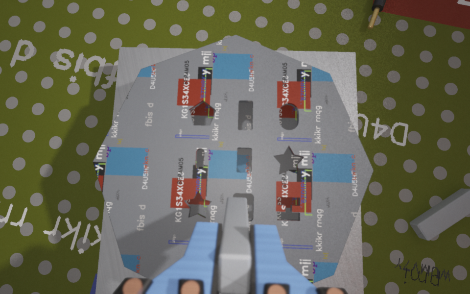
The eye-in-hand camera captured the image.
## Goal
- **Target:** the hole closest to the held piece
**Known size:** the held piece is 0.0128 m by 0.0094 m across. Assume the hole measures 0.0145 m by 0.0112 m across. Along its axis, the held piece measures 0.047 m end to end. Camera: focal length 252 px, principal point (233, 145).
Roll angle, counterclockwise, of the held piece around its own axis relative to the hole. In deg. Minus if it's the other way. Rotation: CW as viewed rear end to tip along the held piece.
0

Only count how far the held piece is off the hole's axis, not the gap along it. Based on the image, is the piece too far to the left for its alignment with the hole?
Yes

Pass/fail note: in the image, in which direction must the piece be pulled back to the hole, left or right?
Right

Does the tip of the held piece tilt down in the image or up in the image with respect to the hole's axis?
Up

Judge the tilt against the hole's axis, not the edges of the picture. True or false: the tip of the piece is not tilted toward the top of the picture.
False

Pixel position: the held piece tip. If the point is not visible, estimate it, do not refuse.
(236, 209)

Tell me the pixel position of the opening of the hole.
(243, 207)

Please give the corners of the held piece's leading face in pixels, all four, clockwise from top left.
(228, 198), (244, 198), (243, 220), (228, 219)

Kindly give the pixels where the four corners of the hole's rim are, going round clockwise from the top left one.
(232, 192), (253, 193), (253, 221), (232, 220)

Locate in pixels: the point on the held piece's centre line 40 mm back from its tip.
(234, 261)

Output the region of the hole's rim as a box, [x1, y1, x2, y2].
[232, 192, 253, 221]

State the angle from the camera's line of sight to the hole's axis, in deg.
6°

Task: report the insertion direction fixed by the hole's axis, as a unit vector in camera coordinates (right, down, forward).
[0.02, 0.13, 0.99]

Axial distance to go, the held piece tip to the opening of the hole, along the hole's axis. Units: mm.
Hard to tell when looking along the axis: probably 12 to 27 mm. A side view would settle it.

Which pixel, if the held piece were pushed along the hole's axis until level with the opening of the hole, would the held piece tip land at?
(236, 206)

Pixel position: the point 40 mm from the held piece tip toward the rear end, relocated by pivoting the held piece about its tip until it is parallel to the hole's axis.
(235, 224)
